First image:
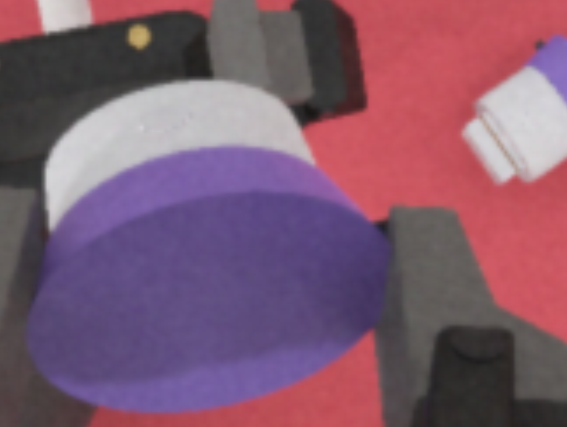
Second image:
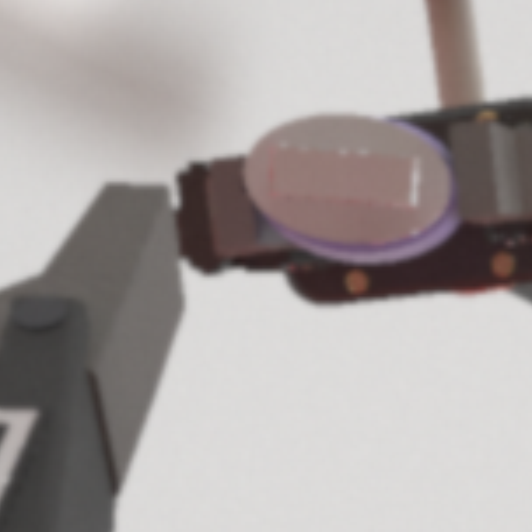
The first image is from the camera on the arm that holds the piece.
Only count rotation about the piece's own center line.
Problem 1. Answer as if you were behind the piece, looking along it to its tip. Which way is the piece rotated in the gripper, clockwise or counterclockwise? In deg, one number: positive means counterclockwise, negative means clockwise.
11.8

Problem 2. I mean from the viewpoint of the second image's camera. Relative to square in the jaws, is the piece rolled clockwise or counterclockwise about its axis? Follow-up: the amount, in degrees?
Clockwise, 11.8°

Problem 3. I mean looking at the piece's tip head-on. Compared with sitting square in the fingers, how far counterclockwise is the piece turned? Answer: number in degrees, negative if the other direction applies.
-11.8
